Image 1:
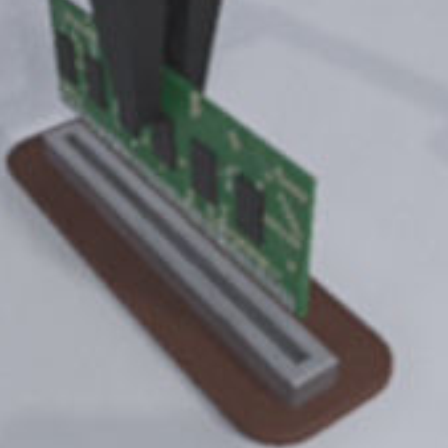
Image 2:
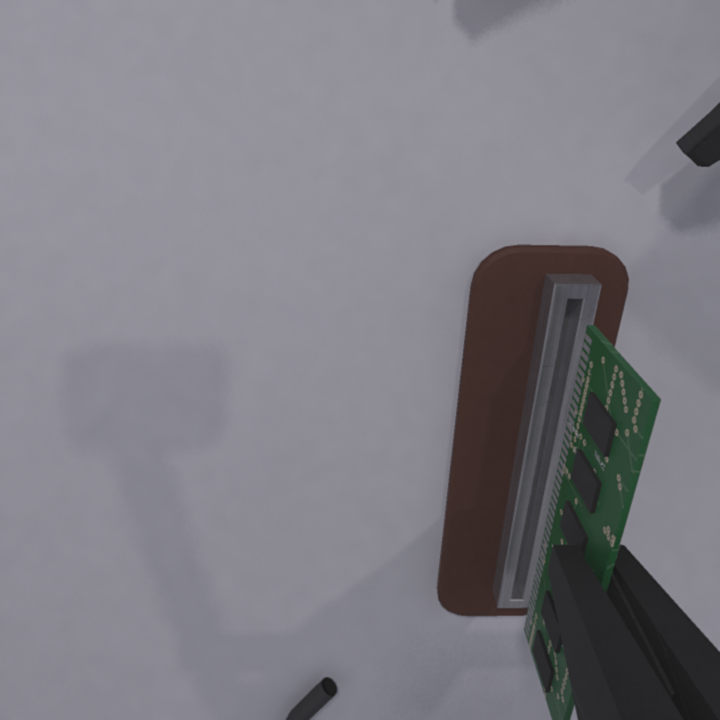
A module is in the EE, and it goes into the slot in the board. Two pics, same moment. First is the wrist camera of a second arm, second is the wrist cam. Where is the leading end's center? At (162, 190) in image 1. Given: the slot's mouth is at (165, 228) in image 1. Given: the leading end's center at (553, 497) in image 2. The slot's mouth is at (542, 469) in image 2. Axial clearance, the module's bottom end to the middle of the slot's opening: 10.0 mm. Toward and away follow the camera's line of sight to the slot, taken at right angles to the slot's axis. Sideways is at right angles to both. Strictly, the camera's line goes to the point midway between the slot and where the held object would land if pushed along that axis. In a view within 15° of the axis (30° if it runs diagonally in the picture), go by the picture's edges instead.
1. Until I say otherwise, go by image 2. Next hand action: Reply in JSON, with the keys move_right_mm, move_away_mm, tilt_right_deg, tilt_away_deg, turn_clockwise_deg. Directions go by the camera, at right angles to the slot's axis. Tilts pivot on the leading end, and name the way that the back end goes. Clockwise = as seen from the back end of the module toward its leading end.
{"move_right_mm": 0.4, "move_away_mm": -0.6, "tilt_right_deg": 0, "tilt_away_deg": 0, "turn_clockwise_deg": 0}

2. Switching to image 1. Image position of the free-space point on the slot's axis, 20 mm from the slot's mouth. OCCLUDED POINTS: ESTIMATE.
(161, 152)

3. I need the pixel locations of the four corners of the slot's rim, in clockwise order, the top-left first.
(61, 135), (73, 131), (309, 354), (295, 362)

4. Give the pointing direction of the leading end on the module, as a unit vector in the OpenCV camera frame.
[-0.01, 0.75, 0.66]

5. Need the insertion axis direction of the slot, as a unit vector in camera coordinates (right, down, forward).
[-0.01, 0.75, 0.66]

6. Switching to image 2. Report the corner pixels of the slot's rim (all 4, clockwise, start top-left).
(567, 301), (583, 301), (523, 598), (511, 598)

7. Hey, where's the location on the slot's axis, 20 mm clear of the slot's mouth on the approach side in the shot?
(568, 523)

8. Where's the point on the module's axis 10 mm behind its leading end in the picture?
(567, 526)

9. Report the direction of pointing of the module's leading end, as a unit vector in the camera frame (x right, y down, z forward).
[-0.03, -0.45, 0.89]

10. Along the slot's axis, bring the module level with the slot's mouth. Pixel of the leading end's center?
(542, 471)

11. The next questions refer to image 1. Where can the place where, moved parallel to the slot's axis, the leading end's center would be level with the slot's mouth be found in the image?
(164, 226)
